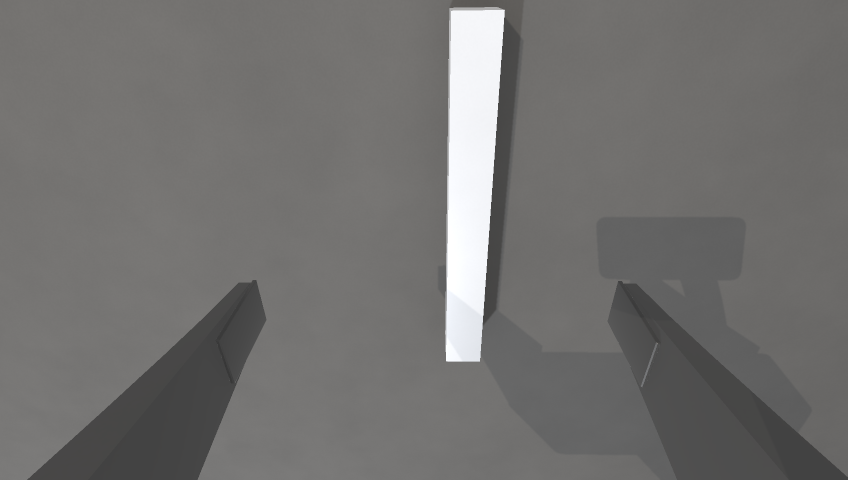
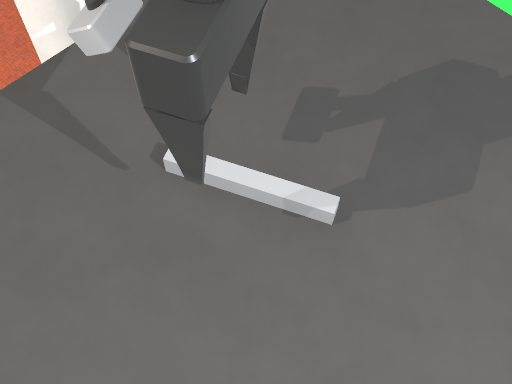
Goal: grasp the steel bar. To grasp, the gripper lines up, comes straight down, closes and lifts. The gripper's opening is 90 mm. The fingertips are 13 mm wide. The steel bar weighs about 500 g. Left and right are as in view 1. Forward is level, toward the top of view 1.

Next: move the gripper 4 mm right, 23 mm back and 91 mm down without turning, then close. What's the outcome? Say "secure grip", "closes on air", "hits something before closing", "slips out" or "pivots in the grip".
secure grip

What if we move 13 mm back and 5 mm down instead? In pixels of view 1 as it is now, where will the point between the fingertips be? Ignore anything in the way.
(434, 325)

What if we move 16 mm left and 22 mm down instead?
(380, 254)

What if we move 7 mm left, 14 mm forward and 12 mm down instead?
(408, 230)

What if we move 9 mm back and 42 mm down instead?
(434, 246)
